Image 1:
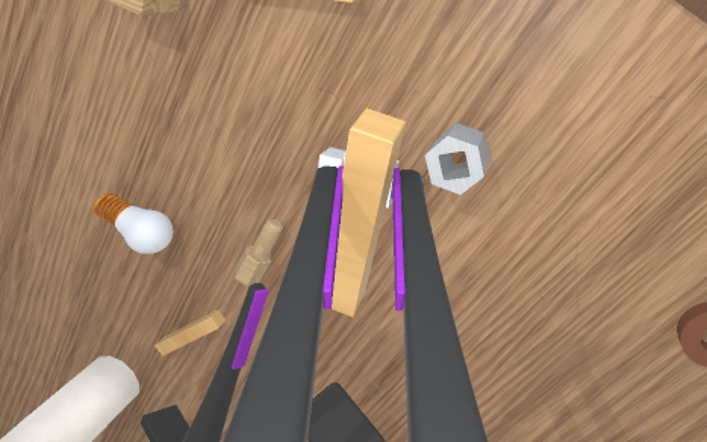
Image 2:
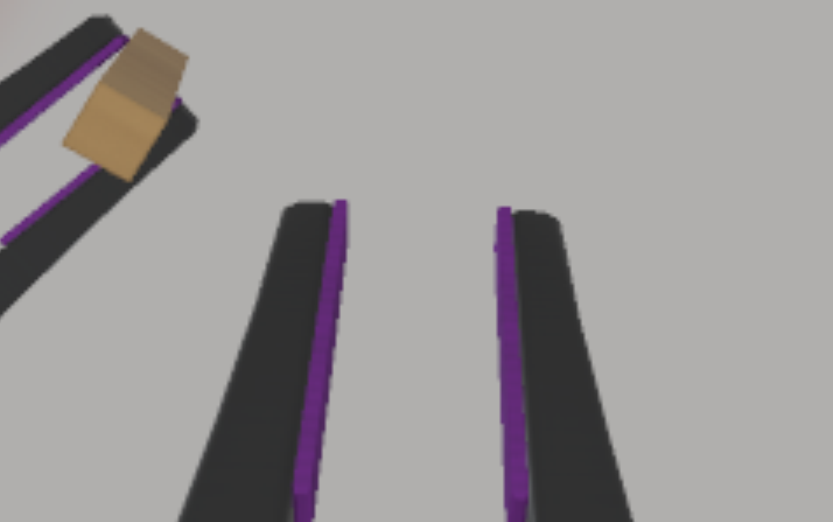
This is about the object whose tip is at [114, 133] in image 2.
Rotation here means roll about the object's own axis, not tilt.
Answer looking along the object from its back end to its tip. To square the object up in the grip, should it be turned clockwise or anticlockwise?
Anticlockwise
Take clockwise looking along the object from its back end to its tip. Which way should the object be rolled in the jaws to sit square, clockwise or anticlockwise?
Anticlockwise
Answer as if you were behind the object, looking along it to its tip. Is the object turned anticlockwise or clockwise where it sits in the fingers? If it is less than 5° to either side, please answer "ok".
Clockwise
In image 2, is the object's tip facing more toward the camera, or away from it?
Toward
